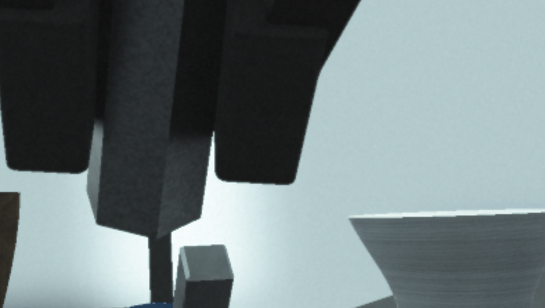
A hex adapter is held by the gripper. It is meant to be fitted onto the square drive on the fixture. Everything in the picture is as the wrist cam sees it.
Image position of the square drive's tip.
x=206, y=259

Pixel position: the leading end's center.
x=142, y=206

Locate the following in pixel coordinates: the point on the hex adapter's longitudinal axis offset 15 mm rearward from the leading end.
x=154, y=94

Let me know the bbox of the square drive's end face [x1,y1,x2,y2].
[183, 244, 230, 275]

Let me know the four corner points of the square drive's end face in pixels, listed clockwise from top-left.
x=183, y=246, x=222, y=244, x=230, y=273, x=189, y=275

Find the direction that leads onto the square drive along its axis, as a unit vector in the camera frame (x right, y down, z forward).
[-0.09, 0.82, 0.56]

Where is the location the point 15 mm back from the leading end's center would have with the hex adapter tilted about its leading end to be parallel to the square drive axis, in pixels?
x=150, y=104

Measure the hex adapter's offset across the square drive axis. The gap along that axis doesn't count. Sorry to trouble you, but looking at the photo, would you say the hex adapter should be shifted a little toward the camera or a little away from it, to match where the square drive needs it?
away

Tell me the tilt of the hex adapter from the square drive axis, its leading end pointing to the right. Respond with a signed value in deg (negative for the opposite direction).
-1

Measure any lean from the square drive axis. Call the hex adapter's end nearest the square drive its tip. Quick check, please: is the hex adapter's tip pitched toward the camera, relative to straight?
Yes

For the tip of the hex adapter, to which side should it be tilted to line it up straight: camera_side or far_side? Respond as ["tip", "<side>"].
["tip", "far_side"]

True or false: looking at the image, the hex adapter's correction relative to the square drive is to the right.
True

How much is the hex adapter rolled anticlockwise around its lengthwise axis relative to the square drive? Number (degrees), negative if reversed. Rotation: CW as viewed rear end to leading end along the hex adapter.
5

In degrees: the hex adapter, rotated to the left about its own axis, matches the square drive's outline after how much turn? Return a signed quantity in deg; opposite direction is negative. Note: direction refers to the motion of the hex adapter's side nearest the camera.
5
